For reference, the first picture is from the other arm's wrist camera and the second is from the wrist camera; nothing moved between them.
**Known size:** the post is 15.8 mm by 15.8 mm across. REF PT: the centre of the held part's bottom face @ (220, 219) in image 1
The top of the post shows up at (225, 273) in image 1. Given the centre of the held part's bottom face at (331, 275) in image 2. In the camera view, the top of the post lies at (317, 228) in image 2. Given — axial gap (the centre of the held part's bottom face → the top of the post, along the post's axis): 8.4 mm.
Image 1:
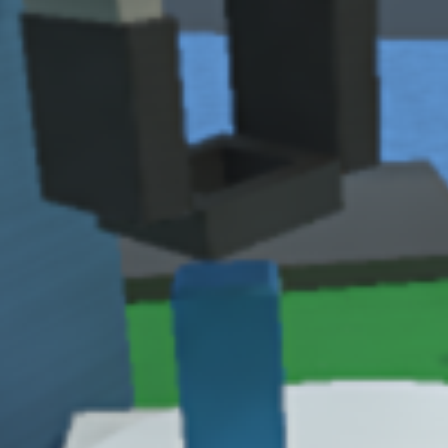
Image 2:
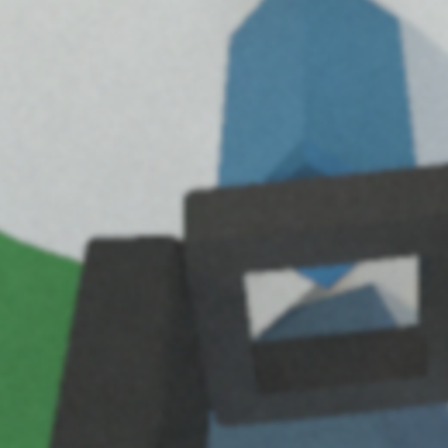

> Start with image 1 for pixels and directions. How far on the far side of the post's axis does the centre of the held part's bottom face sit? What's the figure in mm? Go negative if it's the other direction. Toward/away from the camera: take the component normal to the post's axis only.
-2.1
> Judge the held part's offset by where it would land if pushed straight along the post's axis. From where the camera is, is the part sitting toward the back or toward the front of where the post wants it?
front
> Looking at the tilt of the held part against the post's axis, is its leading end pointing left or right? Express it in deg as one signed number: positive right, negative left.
3
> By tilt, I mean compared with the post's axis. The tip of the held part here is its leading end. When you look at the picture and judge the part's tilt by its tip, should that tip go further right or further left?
The tip should go further left.
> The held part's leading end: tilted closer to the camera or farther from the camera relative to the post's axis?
Farther
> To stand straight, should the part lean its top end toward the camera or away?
away
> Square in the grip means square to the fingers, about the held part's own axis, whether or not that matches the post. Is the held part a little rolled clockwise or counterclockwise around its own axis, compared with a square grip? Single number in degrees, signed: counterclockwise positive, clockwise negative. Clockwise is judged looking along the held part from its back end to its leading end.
0
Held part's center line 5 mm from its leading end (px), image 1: (216, 185)
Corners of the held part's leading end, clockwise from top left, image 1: (94, 229), (230, 180), (348, 209), (209, 264)
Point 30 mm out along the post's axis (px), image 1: (210, 59)
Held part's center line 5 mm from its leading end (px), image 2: (337, 311)
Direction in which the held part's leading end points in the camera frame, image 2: [-0.09, -0.52, 0.85]
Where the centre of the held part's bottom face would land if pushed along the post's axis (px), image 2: (330, 217)
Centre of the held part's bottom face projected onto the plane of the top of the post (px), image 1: (224, 277)
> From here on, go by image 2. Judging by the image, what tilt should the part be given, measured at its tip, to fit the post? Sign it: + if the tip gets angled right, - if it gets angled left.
5°
